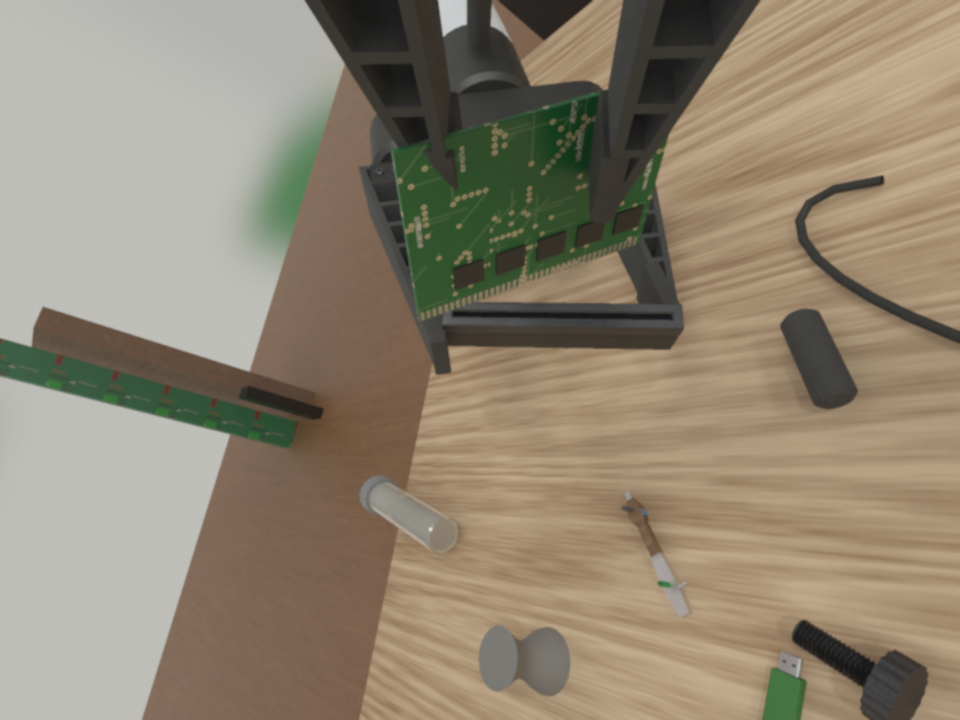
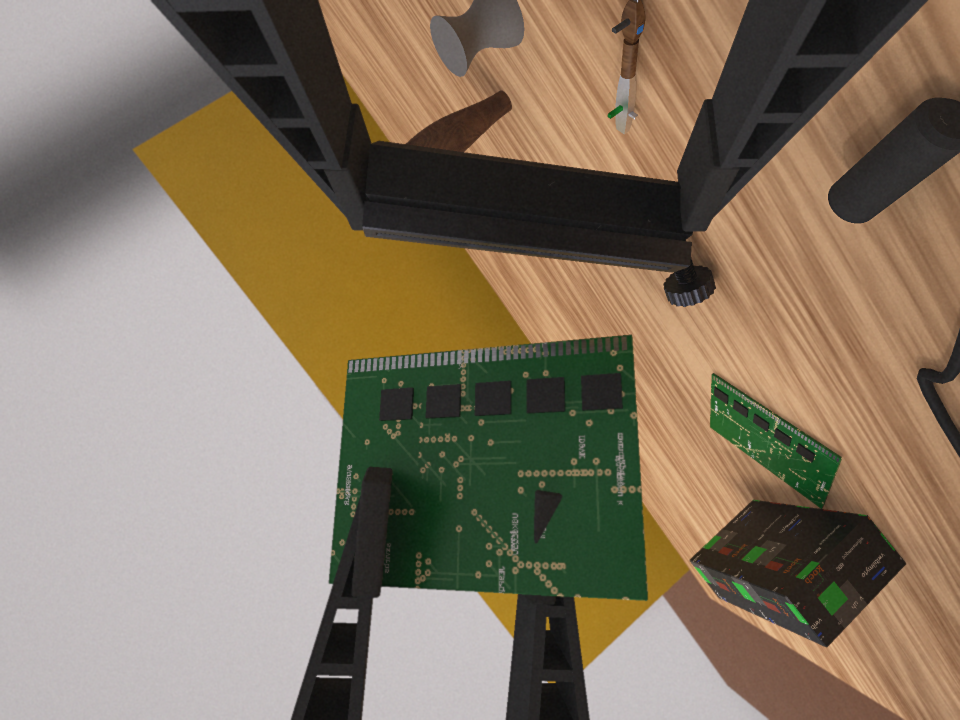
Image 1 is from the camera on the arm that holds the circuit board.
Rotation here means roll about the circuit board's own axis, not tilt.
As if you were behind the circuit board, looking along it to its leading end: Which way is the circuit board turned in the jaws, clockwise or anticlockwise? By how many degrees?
anticlockwise, 28°

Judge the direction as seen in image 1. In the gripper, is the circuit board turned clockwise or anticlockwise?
anticlockwise

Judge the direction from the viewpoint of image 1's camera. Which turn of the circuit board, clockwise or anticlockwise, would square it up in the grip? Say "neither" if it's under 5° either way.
clockwise
